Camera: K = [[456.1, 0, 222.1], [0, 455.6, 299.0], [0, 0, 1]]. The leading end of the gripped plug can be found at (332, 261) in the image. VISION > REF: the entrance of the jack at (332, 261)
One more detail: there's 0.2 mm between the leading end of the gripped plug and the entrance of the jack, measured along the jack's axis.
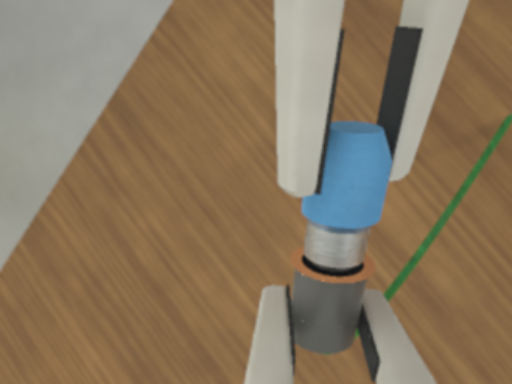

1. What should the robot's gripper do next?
It's lined up and straight, so slide it straight in.
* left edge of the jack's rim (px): (301, 257)
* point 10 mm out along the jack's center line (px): (337, 227)
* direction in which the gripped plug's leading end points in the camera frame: [-0.01, 0.84, 0.54]
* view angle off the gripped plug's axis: 63°
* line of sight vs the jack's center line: 63°
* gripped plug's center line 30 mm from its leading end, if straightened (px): (350, 147)
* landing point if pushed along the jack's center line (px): (332, 261)
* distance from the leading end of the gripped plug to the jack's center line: 0.0 mm
